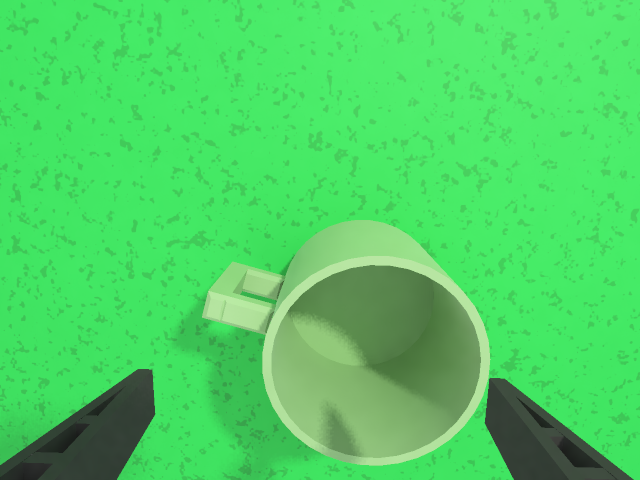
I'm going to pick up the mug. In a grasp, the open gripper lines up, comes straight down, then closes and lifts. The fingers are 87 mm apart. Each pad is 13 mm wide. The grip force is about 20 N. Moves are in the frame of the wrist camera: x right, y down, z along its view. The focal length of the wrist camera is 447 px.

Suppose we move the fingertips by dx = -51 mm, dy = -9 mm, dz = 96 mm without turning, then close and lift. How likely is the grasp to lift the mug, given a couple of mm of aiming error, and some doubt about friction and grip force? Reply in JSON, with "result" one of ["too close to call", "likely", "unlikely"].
{"result": "likely"}

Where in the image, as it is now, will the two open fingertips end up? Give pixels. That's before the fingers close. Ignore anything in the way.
(120, 305) and (302, 309)
